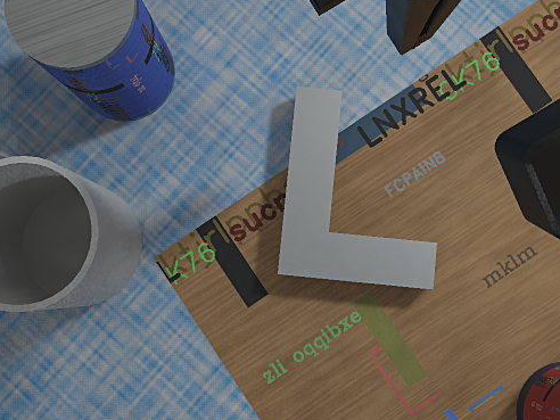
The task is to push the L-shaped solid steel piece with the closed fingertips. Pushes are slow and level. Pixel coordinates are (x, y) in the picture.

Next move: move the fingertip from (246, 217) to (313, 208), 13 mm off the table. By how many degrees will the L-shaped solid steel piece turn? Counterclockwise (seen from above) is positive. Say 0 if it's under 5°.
0
